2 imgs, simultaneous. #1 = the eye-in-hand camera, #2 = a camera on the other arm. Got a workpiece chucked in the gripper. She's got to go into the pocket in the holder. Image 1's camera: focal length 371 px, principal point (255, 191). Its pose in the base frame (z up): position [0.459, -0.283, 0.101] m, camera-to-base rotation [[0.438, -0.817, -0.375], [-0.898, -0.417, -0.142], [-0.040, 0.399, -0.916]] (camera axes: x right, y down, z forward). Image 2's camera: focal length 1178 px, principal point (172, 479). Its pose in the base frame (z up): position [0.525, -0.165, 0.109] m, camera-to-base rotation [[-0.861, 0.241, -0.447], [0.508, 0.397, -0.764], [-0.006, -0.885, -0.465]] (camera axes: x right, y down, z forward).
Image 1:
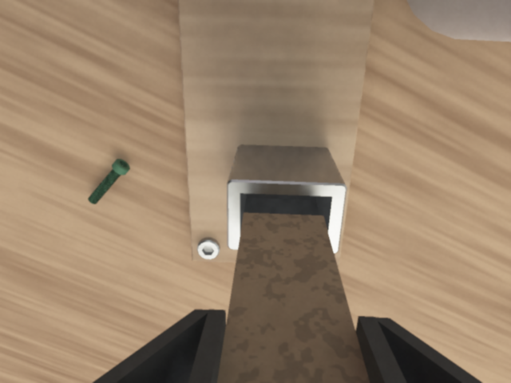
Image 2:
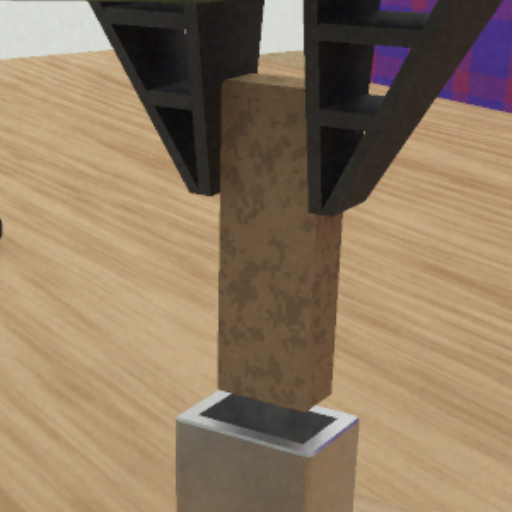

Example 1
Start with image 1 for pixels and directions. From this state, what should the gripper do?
It's lined up and straight, so push it straight in.
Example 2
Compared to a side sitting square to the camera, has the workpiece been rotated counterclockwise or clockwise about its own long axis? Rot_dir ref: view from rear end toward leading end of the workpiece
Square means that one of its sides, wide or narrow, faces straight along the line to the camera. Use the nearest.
clockwise
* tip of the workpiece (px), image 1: (282, 230)
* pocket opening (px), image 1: (284, 218)
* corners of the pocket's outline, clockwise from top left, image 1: (240, 193), (332, 196), (327, 243), (239, 240)
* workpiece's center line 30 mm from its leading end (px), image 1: (288, 346)
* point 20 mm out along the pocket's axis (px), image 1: (288, 276)
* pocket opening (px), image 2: (267, 416)
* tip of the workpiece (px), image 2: (273, 393)
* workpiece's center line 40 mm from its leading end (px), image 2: (284, 130)
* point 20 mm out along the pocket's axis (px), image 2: (271, 294)
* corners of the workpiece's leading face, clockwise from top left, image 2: (217, 390), (244, 374), (331, 396), (306, 414)
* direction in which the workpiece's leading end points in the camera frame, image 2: [0.00, 0.89, 0.46]
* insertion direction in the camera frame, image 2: [0.01, 0.89, 0.46]
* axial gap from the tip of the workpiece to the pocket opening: 3.8 mm
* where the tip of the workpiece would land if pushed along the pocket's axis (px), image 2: (273, 415)
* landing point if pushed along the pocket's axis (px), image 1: (281, 222)
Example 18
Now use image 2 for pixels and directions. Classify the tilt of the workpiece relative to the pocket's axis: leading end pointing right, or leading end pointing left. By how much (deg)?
0 deg
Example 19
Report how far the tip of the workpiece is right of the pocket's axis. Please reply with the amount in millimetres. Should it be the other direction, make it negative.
+0.9
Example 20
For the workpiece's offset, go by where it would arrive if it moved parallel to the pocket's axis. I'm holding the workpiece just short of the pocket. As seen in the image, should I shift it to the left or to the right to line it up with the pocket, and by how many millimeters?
To the left, 0.9 mm
